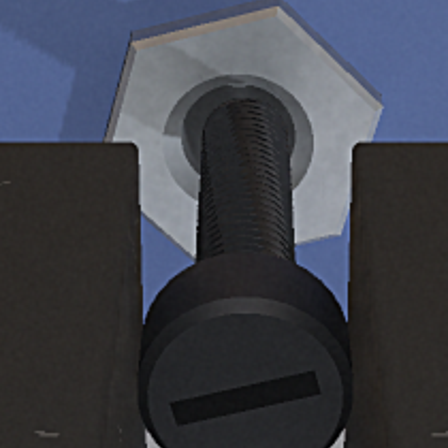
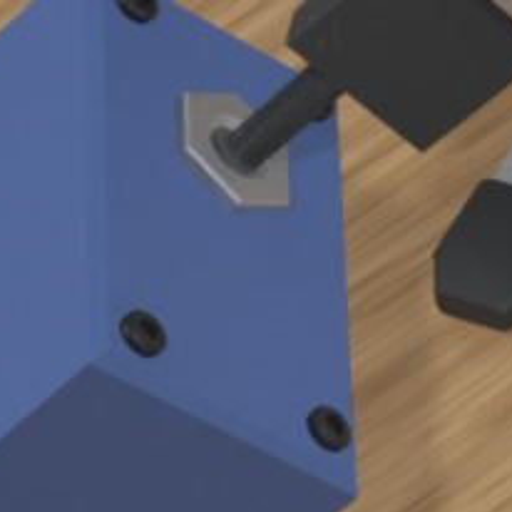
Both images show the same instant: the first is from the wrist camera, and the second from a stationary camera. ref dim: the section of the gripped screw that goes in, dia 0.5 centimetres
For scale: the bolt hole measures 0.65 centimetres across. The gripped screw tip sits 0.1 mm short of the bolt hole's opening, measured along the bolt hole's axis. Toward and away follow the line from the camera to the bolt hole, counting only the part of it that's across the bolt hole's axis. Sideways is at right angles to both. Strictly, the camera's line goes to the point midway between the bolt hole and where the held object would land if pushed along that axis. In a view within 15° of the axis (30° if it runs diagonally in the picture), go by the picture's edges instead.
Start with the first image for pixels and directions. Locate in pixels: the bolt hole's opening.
(238, 144)

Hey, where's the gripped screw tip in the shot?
(245, 136)

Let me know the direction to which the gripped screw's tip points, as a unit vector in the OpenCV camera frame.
[0.00, -0.45, 0.89]

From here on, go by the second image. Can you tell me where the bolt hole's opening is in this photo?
(239, 146)

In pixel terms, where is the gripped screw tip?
(243, 151)

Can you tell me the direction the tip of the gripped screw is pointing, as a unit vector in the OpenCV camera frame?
[-0.69, 0.49, 0.53]

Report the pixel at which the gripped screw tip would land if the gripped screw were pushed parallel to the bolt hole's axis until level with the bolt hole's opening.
(242, 151)

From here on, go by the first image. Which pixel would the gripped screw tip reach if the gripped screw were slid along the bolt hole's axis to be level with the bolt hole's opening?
(245, 135)

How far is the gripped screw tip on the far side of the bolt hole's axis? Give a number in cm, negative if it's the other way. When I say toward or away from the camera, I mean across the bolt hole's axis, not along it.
-0.06

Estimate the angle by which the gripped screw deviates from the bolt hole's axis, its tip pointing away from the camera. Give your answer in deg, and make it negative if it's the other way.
0

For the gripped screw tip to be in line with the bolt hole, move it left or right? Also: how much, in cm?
Left, 0.04 cm

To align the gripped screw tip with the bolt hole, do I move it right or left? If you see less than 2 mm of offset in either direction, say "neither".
neither

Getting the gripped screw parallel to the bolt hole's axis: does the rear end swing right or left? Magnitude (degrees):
0°
